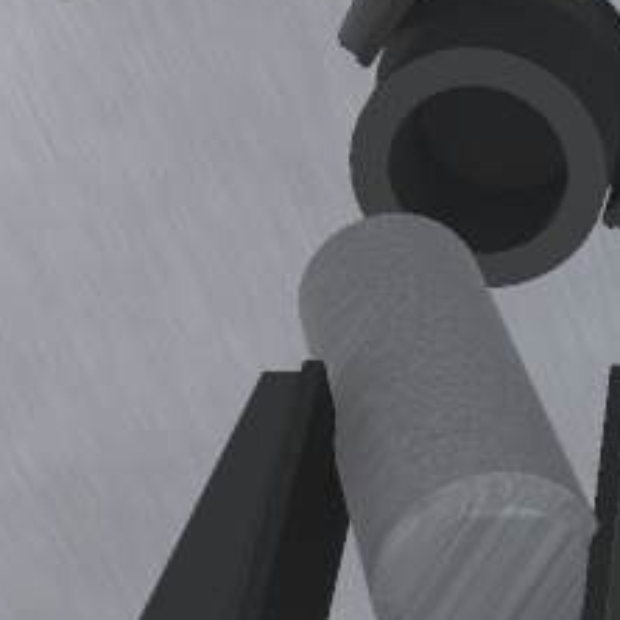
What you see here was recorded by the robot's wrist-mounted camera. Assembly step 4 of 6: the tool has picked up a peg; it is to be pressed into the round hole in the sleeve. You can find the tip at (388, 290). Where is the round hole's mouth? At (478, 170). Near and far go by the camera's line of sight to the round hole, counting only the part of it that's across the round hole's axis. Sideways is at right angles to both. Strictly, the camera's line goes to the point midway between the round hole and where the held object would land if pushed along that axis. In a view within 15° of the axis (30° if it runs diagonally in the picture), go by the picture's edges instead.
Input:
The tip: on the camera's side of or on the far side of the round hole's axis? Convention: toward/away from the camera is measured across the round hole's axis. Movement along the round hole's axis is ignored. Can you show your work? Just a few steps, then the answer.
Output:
Tip at (388, 290), round hole at (478, 170)
Gap along the axis ≈ 20.0 mm
Pushed straight in, it lands at (435, 193)
Its miss has a component of 37.9 px away from the camera
Scale that way ≈ 10.68 px/mm
Offset = 37.9 / 10.68 = 3.5 mm
Answer: far side

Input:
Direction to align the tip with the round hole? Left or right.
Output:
right

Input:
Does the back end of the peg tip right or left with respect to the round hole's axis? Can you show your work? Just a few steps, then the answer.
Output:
Tip at (388, 290)
30 mm back along its center line: (454, 474)
If it were straight, that would be at (292, 488)
The difference has a component of 140.8 px right
At about 15.76 px/mm, that's 140.8 / 15.76 = 8.9 mm
Its back end leans asin(8.9 / 30) = 17° that way, so its tip points left
Answer: right

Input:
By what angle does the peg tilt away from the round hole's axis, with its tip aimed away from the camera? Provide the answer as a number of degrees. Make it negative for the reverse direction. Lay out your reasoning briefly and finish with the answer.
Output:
Tip at (388, 290)
30 mm back along its center line: (454, 474)
If it were straight, that would be at (292, 488)
The difference has a component of 61.8 px towards the camera
At about 13.6 px/mm, that's 61.8 / 13.6 = 4.5 mm
Its back end leans asin(4.5 / 30) = 9° that way, so its tip points away from the camera
Answer: 9

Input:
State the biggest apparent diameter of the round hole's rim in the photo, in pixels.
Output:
182 px

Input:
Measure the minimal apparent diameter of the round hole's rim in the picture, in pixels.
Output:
165 px

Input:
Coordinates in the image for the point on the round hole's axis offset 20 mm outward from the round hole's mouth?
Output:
(435, 266)

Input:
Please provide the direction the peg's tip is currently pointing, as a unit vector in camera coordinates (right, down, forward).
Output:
[-0.31, -0.33, 0.89]
